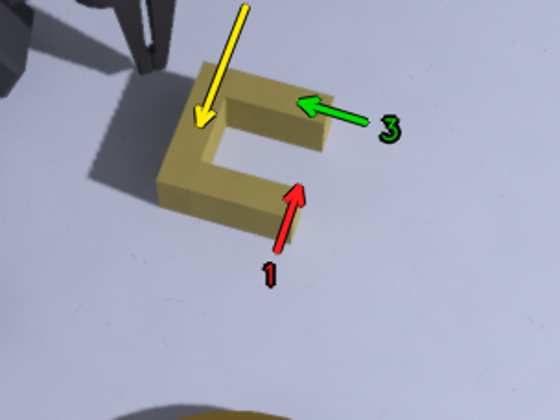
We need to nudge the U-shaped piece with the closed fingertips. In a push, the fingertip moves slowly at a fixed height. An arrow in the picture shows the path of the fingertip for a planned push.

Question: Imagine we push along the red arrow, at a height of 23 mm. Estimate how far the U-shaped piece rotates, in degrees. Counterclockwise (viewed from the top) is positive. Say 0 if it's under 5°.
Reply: 21

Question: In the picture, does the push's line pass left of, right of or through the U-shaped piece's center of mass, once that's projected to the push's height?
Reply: Right of it

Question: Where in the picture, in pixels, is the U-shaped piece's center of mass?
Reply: (236, 149)

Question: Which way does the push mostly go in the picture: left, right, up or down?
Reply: up

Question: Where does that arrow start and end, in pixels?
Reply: From (277, 250) to (298, 187)
